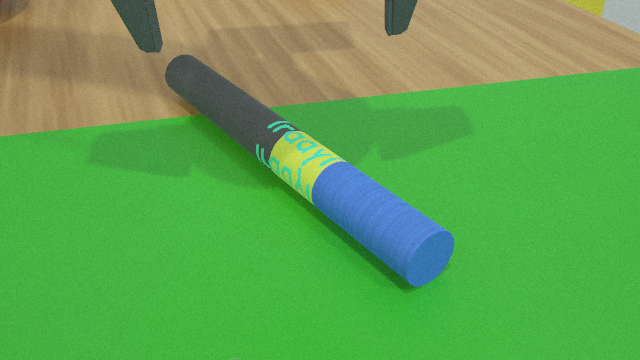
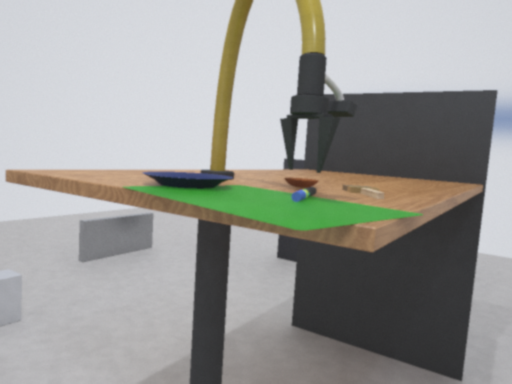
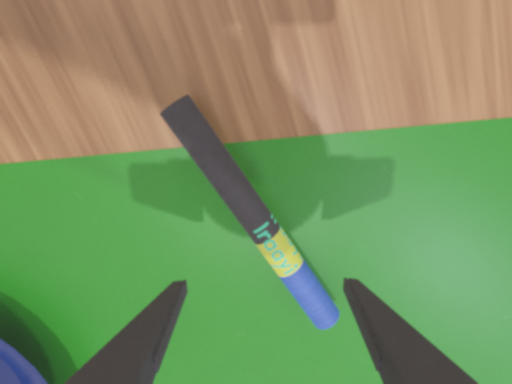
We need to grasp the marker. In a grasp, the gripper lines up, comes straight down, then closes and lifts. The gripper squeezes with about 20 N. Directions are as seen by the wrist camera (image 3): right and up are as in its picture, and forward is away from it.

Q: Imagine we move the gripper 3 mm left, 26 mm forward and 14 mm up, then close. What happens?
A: The fingers miss it, and close on air.
